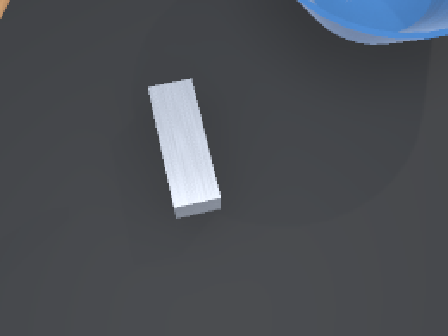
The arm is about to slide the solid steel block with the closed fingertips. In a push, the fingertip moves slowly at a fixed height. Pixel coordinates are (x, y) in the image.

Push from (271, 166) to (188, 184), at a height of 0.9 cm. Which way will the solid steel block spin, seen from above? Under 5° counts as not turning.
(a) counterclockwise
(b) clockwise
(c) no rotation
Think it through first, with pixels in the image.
In the image, it goes mostly left.
The center of mass is at (183, 147).
The push's line passes below the center of mass.
Pushing left, below the center of mass, turns it clockwise.
Answer: b
